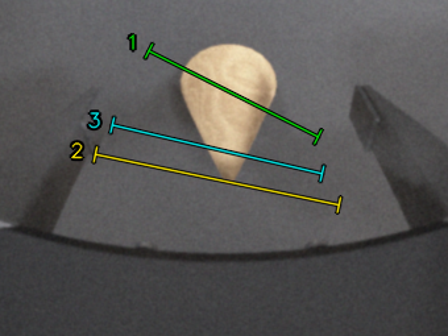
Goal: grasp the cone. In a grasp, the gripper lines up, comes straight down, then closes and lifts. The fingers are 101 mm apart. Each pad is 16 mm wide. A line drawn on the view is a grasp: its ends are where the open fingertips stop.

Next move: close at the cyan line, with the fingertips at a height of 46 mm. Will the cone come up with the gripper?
Yes
